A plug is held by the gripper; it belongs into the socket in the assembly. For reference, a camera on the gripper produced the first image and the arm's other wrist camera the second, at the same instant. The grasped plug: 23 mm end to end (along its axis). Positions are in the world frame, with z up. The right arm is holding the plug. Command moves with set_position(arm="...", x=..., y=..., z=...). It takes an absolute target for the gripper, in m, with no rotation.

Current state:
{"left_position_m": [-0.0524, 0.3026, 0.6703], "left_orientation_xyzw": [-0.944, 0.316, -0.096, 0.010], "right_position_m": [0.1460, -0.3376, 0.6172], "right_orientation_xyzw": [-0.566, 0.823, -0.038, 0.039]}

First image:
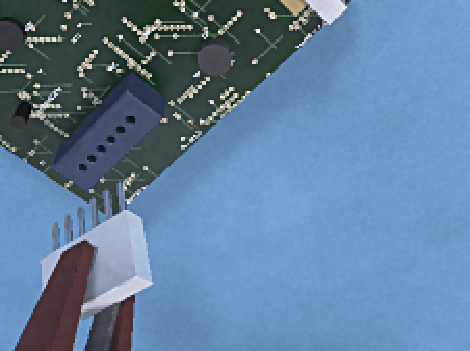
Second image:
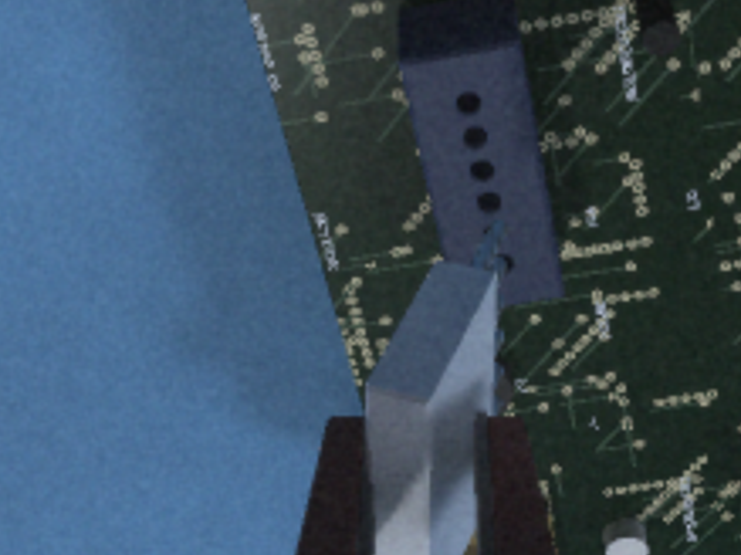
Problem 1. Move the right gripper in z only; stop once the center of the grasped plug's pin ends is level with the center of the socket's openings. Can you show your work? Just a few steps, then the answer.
Now at [0.1460, -0.3376, 0.6172]
Move by [0.0000, 0.0000, -0.0199]
x: 0.1460 + 0.0000 = 0.1460
y: -0.3376 + 0.0000 = -0.3376
z: 0.6172 - 0.0199 = 0.5973
So: set_position(arm="right", x=0.1460, y=-0.3376, z=0.5973)
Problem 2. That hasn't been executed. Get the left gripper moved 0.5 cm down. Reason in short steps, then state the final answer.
Now at [-0.0524, 0.3026, 0.6703]
Move by [0.0000, 0.0000, -0.0050]
x: -0.0524 + 0.0000 = -0.0524
y: 0.3026 + 0.0000 = 0.3026
z: 0.6703 - 0.0050 = 0.6653
So: set_position(arm="left", x=-0.0524, y=0.3026, z=0.6653)
